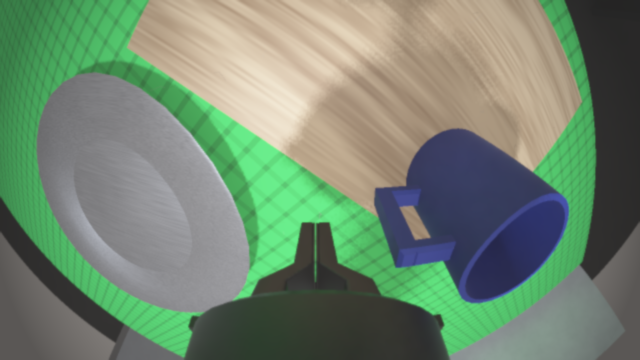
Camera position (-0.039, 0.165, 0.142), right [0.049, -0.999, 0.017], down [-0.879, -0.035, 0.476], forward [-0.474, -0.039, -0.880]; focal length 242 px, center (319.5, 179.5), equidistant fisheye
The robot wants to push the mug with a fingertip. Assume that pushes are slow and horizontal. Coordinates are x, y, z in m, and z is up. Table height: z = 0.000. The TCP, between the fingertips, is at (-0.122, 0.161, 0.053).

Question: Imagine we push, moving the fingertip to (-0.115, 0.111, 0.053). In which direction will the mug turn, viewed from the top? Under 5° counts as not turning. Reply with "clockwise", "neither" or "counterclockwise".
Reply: neither

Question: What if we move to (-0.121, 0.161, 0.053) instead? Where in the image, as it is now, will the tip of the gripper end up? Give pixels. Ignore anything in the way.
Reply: (315, 238)

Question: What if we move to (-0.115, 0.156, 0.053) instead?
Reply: (327, 230)

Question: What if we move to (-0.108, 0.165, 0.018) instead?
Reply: (310, 182)

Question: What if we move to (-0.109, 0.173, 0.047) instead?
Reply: (291, 212)

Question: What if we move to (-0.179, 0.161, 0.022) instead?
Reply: (312, 268)

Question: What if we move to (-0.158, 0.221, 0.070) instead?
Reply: (209, 299)

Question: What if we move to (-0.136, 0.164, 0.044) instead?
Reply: (309, 248)
